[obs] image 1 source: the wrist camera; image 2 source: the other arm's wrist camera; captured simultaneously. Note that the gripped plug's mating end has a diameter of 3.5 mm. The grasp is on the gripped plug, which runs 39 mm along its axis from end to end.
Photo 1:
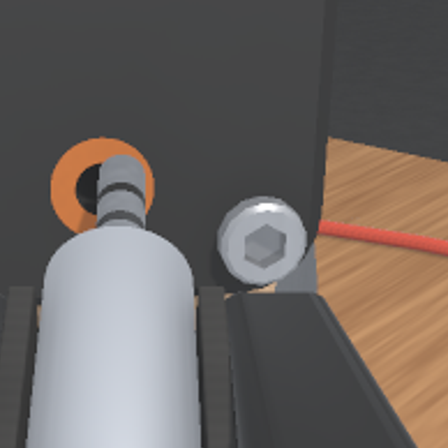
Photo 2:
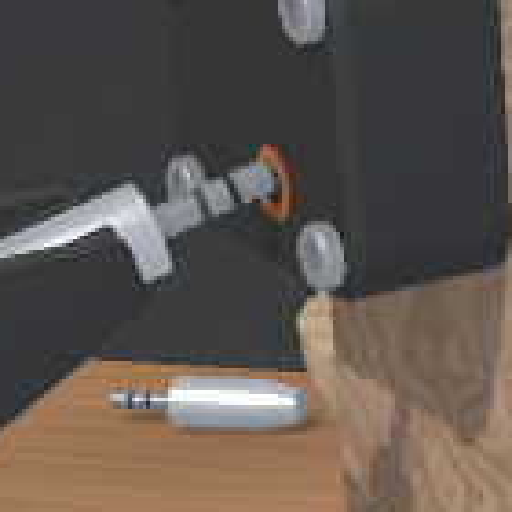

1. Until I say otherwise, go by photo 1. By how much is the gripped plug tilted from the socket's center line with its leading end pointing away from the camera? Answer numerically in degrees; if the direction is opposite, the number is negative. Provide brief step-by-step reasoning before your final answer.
Leading end at [122, 170]
20 mm back along its center line: [117, 347]
If it were straight, that would be at [155, 273]
The difference has a component of 66.5 px further from the camera
At about 14.72 px/mm, that's 66.5 / 14.72 = 4.5 mm
Its rear end leans asin(4.5 / 20) = 13° that way, so its leading end points nearer to the camera
=> -13

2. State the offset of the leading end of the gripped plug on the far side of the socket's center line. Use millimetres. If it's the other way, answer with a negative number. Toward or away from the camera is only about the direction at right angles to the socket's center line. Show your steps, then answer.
Photo 1: leading end at [122, 170], socket at [102, 189]
Photo 2: leading end at [270, 172], socket at [272, 184]
Let g be the gap along the axis, d the offset away from photo 1's camera, and s the offset to the right in photo 1
s ≈ 1.9 mm
In photo 1 it looks -1.0 mm out along the axis: 0.33 g + 0.94 d - 0.03 s = -1.0
In photo 2 it looks 0.0 mm out along the axis: 0.92 g + 0.02 d - 0.4 s = 0.0
Solving: g = 0.9 mm, d = -1.3 mm
=> -1.3

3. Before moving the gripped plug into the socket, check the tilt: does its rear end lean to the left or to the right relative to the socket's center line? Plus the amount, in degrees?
left, 10°

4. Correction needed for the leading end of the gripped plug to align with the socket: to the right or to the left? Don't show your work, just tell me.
left
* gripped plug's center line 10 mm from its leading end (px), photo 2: [184, 211]
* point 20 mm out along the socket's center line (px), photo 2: [96, 219]
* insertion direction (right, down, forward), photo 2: [0.87, -0.21, 0.45]
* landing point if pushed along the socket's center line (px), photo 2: [277, 171]
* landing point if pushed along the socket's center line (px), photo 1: [121, 167]
